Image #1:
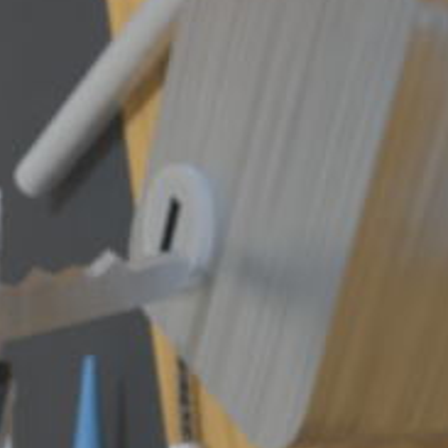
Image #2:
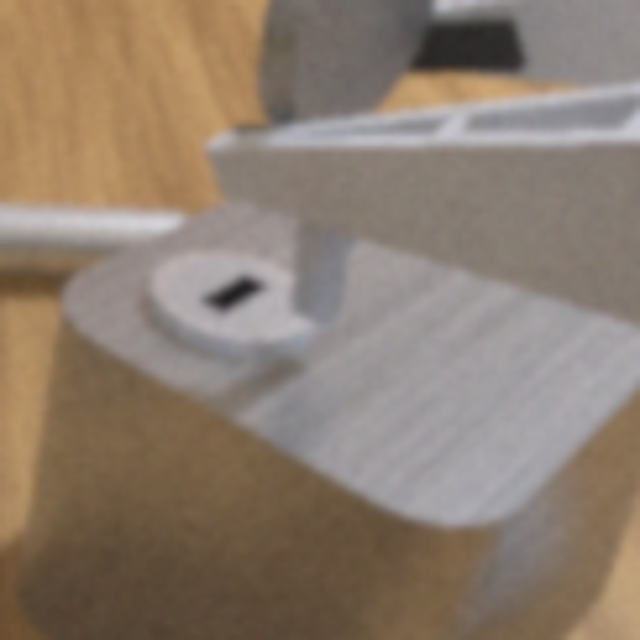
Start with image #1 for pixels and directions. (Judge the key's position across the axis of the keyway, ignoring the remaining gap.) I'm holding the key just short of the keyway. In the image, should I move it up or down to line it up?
up
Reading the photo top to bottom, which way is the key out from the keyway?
Toward the bottom
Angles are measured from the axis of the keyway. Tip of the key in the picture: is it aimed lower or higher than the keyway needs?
higher
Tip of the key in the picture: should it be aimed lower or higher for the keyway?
lower
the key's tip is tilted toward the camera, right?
yes
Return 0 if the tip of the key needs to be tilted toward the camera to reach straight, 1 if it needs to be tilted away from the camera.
1
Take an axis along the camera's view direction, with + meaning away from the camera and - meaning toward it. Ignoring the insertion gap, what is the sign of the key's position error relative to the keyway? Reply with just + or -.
-
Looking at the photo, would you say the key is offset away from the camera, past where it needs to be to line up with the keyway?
No
